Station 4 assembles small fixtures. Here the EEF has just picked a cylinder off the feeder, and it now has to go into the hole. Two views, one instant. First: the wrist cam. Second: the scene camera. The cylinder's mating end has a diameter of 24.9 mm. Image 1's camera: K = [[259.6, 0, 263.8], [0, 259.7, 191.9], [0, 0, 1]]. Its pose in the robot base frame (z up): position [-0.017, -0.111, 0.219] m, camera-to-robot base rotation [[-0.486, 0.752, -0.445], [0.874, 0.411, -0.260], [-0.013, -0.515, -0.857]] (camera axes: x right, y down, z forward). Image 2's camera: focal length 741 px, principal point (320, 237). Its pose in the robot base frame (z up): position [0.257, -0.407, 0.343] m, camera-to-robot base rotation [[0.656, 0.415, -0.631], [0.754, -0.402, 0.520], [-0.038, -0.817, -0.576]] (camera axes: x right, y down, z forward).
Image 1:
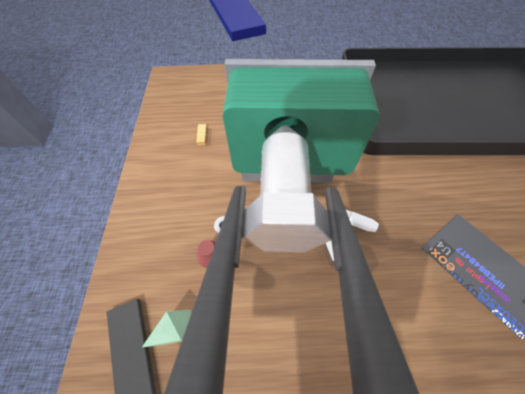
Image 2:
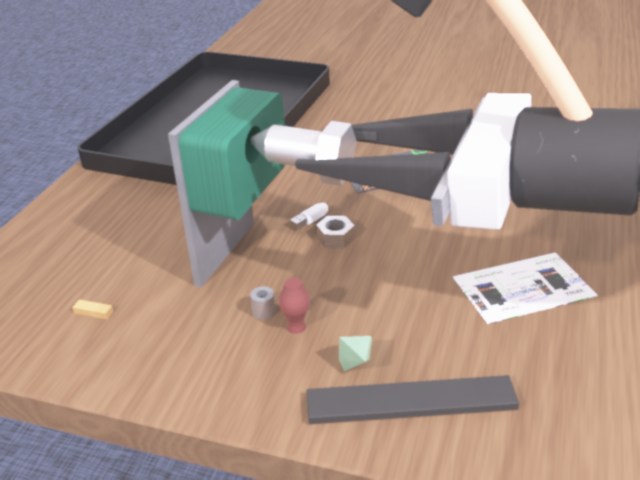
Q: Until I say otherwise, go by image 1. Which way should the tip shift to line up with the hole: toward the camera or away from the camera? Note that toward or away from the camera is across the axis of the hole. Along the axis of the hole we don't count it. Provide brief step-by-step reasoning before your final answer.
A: Image 1: tip at (284, 128), hole at (285, 133)
Image 2: tip at (252, 140), hole at (253, 144)
Let g be the gap along the axis, d the offset away from image 1's camera, and s the offset to the right in image 1
s ≈ -0.5 mm
In image 1 it looks -2.5 mm out along the axis: 0.72 g + 0.69 d = -2.5
In image 2 it looks -2.8 mm across the axis (down is positive): 0.82 d - 0.57 s = -2.8
Solving: g = 0.1 mm, d = -3.8 mm
Answer: Away
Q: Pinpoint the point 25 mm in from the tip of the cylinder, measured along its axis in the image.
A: (285, 163)
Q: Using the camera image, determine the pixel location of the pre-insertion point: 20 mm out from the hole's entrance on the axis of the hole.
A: (286, 159)
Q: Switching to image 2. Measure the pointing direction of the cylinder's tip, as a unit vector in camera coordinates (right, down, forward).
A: [-0.93, -0.19, 0.32]
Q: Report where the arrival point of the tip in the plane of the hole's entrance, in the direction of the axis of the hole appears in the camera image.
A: (252, 140)
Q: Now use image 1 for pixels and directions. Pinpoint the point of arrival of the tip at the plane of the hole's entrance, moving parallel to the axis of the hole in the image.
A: (284, 128)
